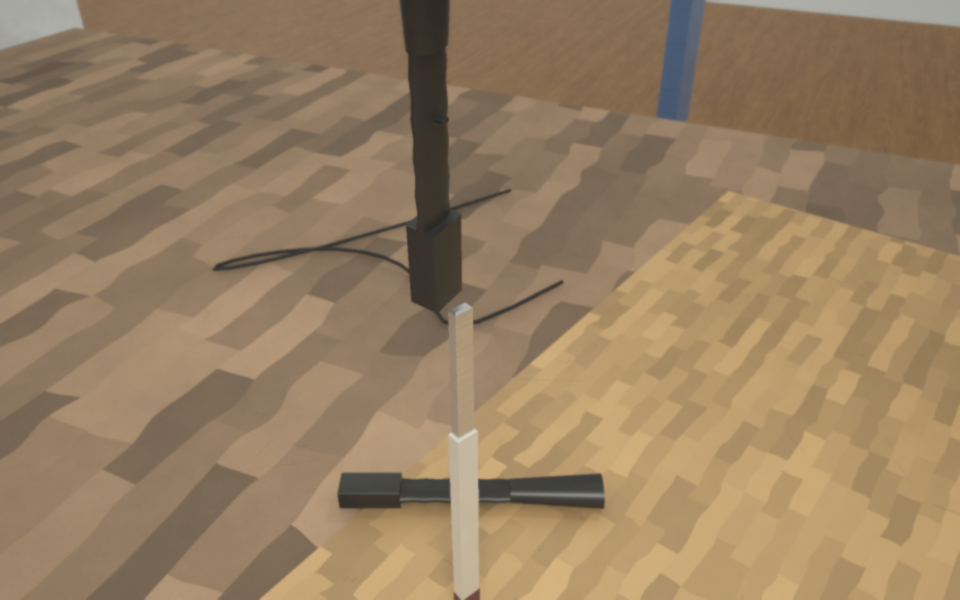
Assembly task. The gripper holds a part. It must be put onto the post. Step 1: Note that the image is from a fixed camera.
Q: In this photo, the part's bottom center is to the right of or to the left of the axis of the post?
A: Left
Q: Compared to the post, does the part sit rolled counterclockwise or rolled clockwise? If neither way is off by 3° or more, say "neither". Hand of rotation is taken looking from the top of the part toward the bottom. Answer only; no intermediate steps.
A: Counterclockwise
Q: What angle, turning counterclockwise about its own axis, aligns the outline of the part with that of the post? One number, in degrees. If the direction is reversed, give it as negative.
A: -16
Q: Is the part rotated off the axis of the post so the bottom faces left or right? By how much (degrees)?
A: 0°
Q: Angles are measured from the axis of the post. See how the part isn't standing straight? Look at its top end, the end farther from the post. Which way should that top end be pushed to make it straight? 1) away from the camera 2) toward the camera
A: 1
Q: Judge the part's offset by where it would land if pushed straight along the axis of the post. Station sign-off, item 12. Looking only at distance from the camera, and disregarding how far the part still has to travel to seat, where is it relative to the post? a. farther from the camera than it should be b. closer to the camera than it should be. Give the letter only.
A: a
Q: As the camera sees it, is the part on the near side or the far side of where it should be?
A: the far side
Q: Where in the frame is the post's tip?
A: (460, 307)
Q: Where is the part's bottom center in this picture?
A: (436, 295)
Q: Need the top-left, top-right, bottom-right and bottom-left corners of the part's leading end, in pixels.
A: (410, 302), (436, 278), (463, 289), (437, 314)
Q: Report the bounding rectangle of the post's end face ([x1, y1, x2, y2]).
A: [451, 302, 469, 312]
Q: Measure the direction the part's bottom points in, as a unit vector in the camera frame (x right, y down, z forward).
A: [-0.01, 0.75, 0.66]
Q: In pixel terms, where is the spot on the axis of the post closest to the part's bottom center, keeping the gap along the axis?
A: (460, 298)
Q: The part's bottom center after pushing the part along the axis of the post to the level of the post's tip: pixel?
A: (437, 304)
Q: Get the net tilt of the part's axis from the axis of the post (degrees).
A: 7°
